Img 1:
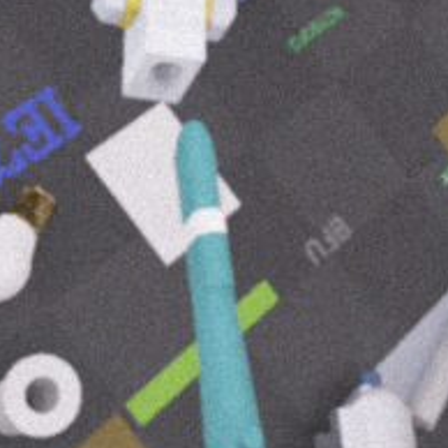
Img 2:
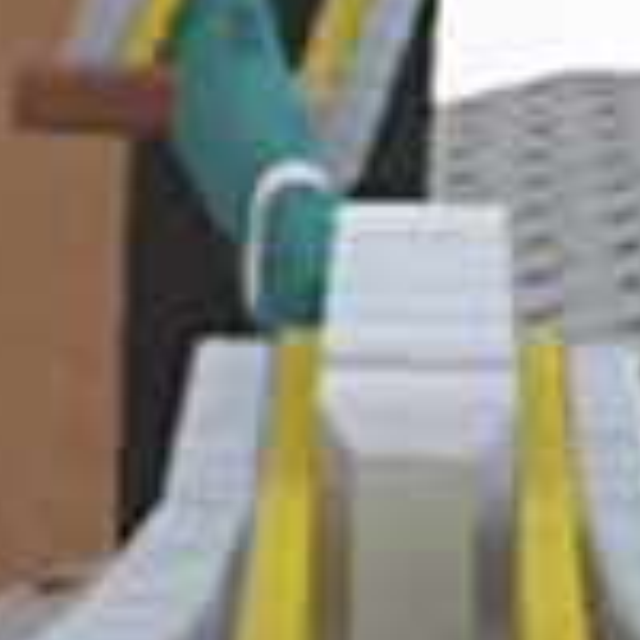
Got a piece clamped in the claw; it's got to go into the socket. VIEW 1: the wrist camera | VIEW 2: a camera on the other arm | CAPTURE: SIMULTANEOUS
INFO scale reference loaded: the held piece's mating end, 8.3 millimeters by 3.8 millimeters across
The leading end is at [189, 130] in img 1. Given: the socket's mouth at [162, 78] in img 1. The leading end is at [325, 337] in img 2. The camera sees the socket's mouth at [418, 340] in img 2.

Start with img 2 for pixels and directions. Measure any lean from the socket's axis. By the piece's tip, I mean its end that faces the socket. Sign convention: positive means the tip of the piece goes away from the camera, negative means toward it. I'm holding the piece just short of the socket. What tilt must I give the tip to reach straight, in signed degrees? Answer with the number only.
2

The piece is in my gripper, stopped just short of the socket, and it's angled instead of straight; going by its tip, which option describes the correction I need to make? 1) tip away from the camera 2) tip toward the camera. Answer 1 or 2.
1

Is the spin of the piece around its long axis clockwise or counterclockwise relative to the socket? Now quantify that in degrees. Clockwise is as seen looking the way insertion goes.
Counterclockwise, 3 degrees

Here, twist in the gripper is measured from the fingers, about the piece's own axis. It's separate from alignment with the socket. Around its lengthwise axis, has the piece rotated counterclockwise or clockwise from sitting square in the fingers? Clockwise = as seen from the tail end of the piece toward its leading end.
Clockwise

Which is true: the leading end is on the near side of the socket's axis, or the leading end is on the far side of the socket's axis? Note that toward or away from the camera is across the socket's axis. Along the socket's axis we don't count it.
Far side

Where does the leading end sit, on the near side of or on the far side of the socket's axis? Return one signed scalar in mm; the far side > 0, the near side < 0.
2.0

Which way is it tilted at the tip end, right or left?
right

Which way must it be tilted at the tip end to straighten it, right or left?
left

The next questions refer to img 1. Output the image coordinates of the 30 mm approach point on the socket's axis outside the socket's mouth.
[157, 308]

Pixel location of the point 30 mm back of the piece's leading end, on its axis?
[223, 367]

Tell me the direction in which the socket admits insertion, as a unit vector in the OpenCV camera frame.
[-0.03, -0.87, 0.48]

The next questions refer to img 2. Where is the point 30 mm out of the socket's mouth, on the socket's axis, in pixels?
[423, 148]

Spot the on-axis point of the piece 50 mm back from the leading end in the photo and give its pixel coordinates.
[223, 89]

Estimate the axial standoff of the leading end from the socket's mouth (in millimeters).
5.8 mm

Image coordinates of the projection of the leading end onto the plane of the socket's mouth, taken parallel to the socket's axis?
[321, 382]

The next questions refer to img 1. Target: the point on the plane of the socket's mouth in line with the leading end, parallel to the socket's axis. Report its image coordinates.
[190, 89]
